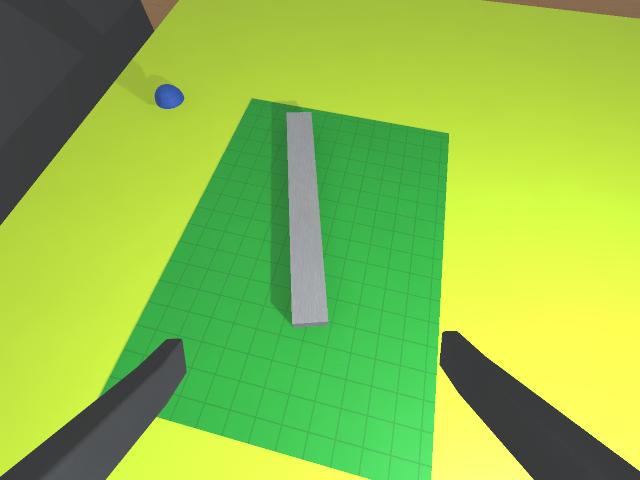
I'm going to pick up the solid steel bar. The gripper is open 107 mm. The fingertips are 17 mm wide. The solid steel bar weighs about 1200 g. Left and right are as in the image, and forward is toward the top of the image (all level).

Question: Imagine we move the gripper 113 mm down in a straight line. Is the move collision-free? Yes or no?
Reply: Yes
